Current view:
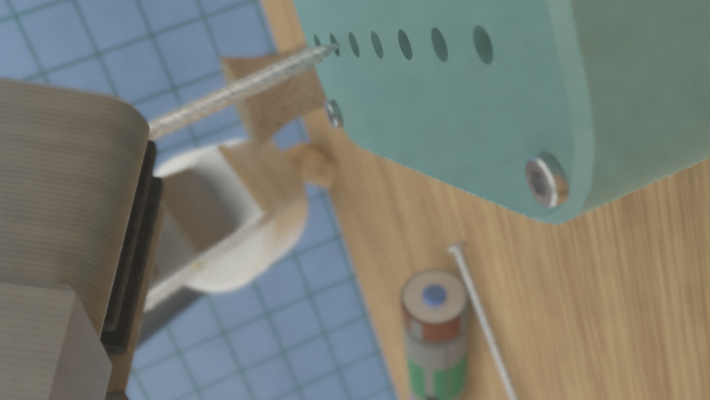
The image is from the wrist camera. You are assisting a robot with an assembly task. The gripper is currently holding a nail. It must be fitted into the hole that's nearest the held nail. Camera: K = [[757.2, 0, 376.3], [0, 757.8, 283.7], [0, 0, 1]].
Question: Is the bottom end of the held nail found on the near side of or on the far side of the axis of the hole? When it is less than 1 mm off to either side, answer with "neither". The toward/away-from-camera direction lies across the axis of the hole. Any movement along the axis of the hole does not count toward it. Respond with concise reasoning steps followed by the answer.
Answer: Tip at [339, 44], hole at [334, 45]
Gap along the axis ≈ 0.2 mm
Pushed straight in, it lands at [340, 44]
Its miss has a component of 5.9 px to the near side
Scale that way ≈ 2.02 px/mm
Offset = 5.9 / 2.02 = 2.9 mm
=> Near side
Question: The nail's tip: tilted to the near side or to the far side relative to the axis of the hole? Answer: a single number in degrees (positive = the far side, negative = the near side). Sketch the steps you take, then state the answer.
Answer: If it were straight, the nail would be seen about 75° from end-on
It's seen about 80° from end-on
Its back end leans 80 - 75 = 5° to the far side, so its tip points to the near side
=> -5
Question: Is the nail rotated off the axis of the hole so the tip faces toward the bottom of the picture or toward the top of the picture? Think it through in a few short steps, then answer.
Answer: Tip at [339, 44]
20 mm back along its center line: [192, 112]
If it were straight, that would be at [187, 100]
The difference has a component of 12.8 px toward the bottom of the picture
At about 8.68 px/mm, that's 12.8 / 8.68 = 1.5 mm
Its back end leans asin(1.5 / 20) = 4° that way, so its tip points toward the top of the picture
=> Up
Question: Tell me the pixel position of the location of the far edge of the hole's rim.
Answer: [332, 46]
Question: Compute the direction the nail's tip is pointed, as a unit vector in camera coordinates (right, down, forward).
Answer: [0.89, -0.44, 0.09]
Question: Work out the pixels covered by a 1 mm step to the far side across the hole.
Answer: 2.0
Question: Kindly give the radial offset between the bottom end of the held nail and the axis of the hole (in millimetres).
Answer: 2.9 mm
